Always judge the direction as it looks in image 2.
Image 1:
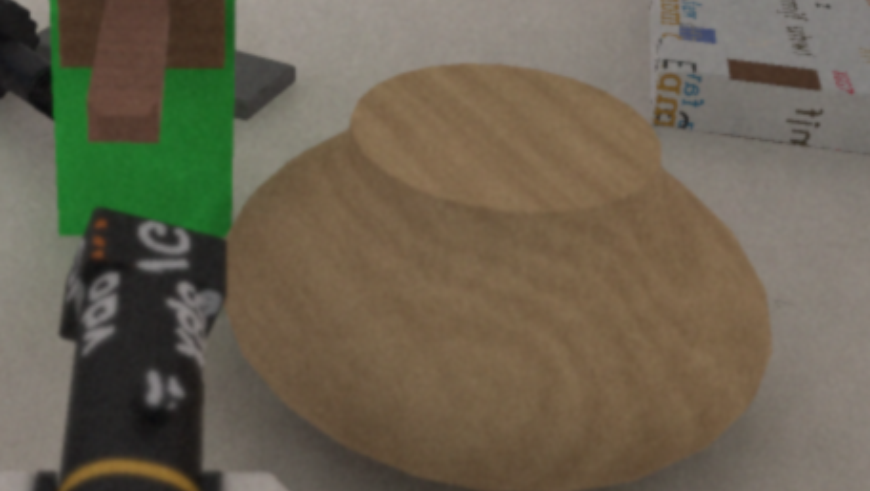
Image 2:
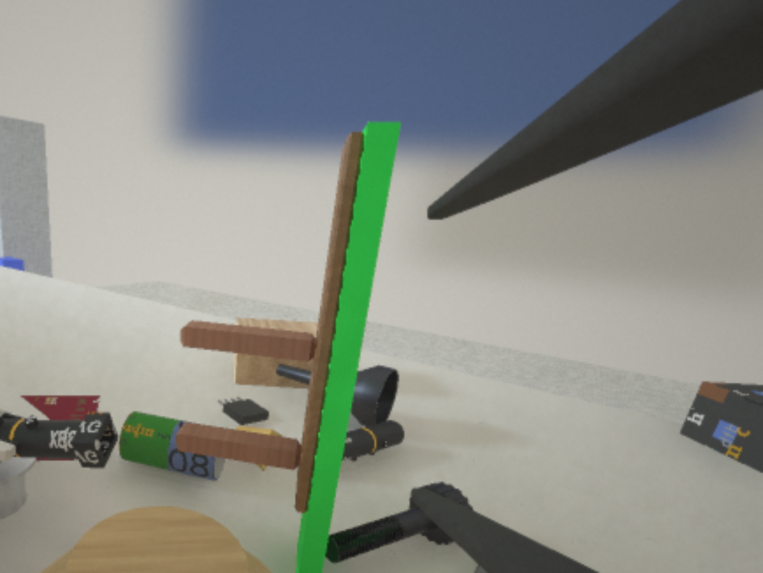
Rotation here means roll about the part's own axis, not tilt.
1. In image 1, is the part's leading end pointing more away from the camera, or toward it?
away
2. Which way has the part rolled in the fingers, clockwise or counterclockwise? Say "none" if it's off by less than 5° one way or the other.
counterclockwise
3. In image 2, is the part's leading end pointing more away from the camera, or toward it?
toward
